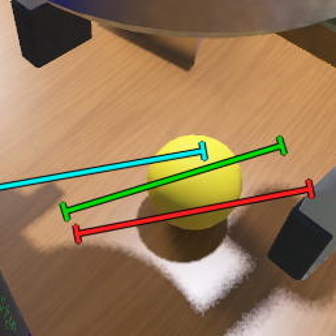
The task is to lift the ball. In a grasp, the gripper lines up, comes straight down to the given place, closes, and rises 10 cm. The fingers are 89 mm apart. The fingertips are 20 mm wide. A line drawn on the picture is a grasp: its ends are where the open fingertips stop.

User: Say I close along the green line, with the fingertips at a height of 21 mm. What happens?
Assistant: It's held firmly, and lifts cleanly.
